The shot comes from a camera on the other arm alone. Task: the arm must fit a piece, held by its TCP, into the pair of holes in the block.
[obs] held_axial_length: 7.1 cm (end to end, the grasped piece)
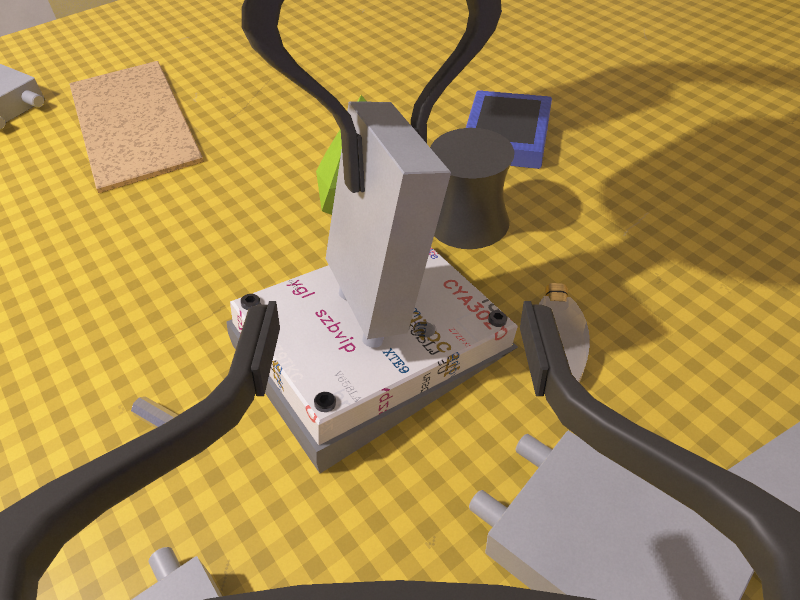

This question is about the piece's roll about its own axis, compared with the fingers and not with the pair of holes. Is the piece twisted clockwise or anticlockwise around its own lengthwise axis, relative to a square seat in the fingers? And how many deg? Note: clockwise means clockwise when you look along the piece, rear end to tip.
0°
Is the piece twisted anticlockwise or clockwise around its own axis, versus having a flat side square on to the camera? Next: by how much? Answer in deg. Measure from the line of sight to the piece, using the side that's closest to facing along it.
anticlockwise, 28°
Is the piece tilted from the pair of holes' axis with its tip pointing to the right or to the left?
left
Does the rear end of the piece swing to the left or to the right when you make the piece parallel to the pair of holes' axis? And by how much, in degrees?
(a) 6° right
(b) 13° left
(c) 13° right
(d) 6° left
d
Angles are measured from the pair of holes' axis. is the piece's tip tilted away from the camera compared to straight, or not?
no
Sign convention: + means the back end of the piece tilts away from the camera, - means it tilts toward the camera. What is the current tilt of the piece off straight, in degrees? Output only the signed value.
+4
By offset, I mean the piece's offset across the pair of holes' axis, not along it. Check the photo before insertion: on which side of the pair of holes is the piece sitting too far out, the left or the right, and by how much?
The left, 16 mm
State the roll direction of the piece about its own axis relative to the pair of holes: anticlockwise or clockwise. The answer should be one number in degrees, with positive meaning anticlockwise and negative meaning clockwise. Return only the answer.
-13
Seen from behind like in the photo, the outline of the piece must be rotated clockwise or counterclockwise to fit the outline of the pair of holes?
counterclockwise
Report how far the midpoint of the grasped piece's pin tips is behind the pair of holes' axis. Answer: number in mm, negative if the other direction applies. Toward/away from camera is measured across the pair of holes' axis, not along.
-8
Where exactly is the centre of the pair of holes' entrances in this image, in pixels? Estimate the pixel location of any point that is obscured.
(403, 307)
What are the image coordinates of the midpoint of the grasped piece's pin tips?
(359, 317)
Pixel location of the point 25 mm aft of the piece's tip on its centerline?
(371, 261)
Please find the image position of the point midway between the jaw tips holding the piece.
(386, 185)
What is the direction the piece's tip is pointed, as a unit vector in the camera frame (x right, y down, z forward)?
[-0.19, 0.76, 0.62]
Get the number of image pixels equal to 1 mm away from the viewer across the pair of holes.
1.9
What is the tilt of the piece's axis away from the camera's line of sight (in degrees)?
49°
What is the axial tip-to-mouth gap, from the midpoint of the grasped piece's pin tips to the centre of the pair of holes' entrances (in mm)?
1 mm
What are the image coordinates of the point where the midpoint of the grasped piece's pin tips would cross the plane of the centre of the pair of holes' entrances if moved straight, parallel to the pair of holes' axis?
(359, 319)
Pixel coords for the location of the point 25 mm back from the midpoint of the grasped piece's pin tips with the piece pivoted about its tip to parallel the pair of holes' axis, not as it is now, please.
(362, 264)
